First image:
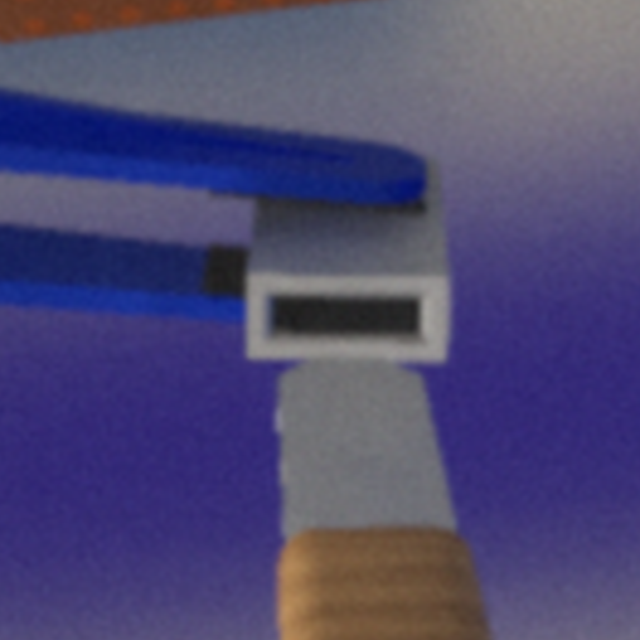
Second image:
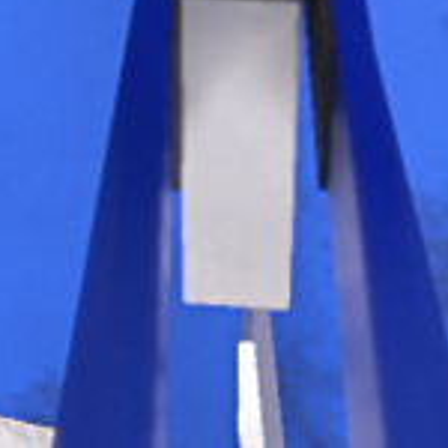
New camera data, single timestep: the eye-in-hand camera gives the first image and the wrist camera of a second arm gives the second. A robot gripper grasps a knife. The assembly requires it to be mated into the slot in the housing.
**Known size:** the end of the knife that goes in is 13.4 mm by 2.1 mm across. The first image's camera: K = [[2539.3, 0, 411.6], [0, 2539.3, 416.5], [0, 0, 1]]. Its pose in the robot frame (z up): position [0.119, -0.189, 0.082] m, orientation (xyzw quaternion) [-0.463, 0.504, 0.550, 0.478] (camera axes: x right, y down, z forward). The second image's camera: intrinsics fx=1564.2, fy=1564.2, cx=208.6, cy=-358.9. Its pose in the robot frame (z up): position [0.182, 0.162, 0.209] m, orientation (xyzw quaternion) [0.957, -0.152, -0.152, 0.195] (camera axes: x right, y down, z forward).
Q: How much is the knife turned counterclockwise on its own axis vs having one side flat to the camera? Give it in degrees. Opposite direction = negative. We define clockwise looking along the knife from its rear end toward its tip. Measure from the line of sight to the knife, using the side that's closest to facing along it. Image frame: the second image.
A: 10
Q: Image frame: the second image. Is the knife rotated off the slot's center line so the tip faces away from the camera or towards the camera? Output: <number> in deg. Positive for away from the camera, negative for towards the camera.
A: -2
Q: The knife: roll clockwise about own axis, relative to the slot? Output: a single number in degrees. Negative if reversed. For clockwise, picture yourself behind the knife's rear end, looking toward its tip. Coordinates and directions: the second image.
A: 0
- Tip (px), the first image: (346, 361)
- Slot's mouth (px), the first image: (347, 317)
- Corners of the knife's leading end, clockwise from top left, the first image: (313, 356), (380, 356), (380, 366), (313, 367)
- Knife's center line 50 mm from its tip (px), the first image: (372, 549)
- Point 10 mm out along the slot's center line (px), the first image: (346, 354)
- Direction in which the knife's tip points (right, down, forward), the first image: [-0.06, -0.31, 0.95]
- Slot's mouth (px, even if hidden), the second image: (244, 213)
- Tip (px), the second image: (248, 313)
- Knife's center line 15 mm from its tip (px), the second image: (259, 411)
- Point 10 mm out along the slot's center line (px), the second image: (243, 289)
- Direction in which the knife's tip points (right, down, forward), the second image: [-0.09, -0.87, -0.49]
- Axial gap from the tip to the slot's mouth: 13 mm
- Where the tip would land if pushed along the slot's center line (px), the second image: (249, 213)
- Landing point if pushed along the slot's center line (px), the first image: (347, 313)
